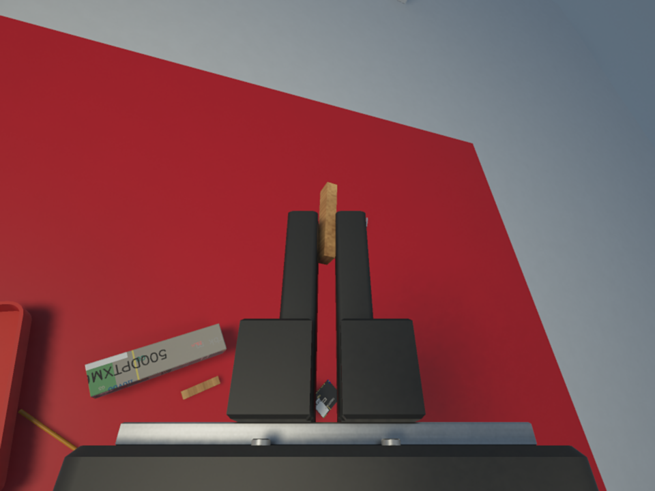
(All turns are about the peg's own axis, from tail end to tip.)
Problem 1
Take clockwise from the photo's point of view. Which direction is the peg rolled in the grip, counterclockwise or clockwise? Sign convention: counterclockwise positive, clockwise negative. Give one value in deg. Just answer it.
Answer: -24
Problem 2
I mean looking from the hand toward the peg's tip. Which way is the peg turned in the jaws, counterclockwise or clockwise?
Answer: Clockwise
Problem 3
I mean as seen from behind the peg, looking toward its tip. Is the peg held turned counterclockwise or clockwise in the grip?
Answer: Clockwise
